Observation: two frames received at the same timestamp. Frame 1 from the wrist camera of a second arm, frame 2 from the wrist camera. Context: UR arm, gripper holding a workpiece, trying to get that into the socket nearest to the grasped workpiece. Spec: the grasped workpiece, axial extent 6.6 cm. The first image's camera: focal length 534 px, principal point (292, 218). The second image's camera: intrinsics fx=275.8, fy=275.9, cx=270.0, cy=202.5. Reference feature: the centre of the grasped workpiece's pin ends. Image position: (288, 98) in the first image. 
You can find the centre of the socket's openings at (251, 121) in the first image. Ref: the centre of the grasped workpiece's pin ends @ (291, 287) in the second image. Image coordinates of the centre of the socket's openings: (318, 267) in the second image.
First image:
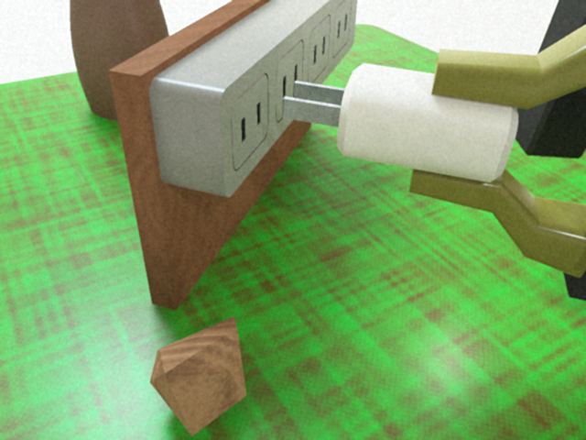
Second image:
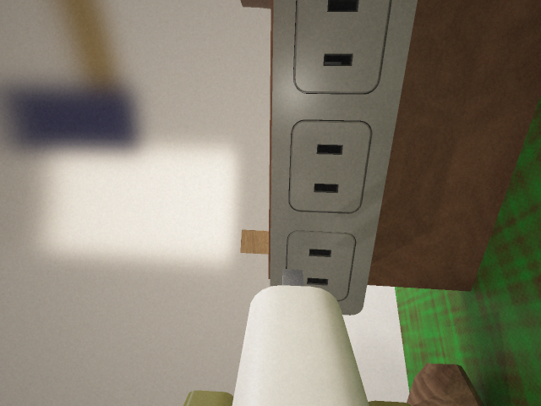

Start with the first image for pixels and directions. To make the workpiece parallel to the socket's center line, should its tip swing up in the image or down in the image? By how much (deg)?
up, 0.5°
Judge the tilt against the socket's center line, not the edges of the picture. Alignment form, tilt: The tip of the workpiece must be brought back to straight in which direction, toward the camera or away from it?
The tip must be brought back 5.3° away from the camera.
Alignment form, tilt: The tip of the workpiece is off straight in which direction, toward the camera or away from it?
The tip is off straight by 5.3° toward the camera.
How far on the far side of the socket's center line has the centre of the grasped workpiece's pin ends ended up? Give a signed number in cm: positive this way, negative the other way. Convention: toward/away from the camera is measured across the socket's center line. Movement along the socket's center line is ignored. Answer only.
-0.42
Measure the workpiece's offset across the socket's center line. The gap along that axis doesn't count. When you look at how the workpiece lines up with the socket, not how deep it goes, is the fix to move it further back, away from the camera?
Yes
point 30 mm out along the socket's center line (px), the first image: (339, 137)
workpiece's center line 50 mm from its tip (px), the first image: (451, 125)
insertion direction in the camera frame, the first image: [-0.94, -0.22, 0.26]
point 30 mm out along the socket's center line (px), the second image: (327, 333)
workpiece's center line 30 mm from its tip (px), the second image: (294, 365)
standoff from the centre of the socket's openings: 1.26 cm
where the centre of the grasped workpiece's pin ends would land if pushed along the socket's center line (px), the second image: (292, 265)
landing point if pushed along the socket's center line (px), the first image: (251, 92)
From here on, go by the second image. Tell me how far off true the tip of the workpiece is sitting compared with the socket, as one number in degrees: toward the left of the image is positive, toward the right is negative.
2.5°
